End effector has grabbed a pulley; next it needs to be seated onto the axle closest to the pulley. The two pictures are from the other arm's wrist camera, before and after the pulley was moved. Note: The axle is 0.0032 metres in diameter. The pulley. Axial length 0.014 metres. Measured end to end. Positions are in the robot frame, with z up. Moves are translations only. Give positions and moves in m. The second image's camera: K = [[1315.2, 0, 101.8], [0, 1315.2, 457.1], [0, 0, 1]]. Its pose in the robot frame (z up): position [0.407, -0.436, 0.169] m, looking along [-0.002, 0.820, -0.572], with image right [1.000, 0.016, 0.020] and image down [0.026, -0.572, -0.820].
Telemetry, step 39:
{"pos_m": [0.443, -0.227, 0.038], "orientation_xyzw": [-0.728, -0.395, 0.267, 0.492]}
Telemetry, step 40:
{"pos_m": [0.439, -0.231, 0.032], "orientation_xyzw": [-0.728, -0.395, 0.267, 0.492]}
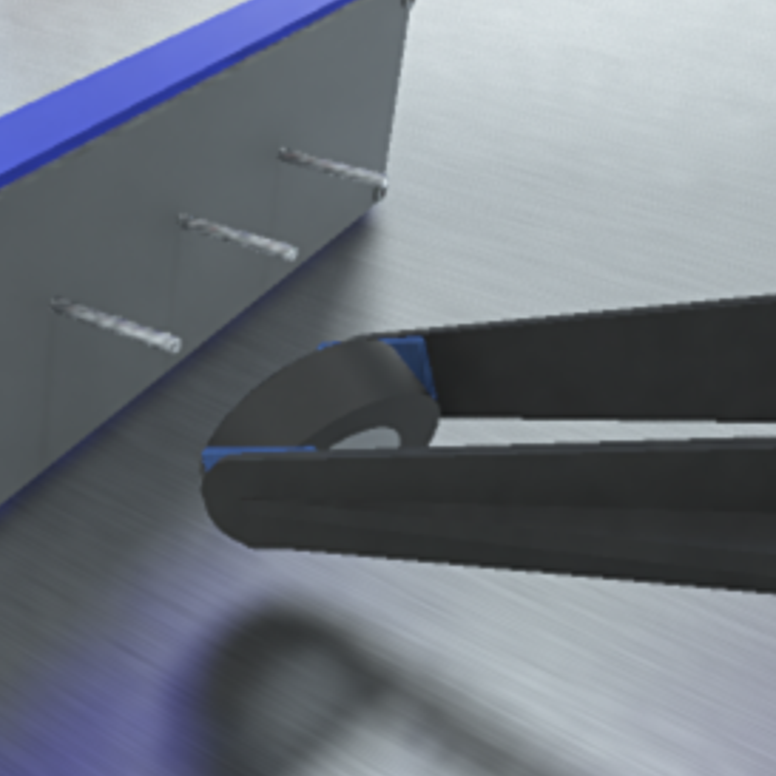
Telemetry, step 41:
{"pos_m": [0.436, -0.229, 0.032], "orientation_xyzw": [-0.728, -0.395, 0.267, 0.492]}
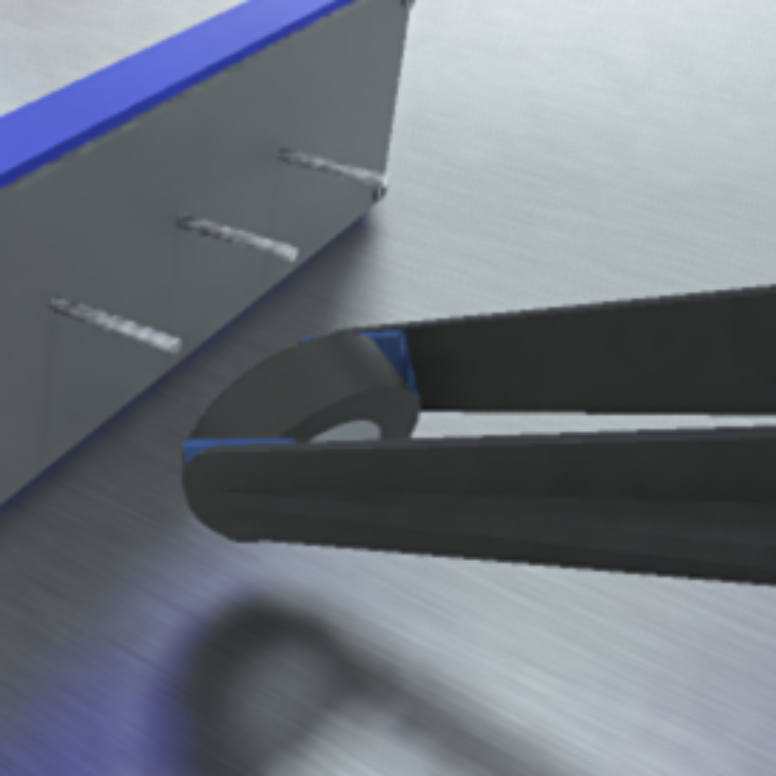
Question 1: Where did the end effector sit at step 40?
[0.439, -0.231, 0.032]

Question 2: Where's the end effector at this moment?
[0.436, -0.229, 0.032]

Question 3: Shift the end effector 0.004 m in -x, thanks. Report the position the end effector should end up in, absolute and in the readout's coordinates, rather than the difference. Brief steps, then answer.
Now at [0.436, -0.229, 0.032]
Move by [-0.004, 0.000, 0.000]
x: 0.436 - 0.004 = 0.432
y: -0.229 + 0.000 = -0.229
z: 0.032 + 0.000 = 0.032
So: [0.432, -0.229, 0.032]
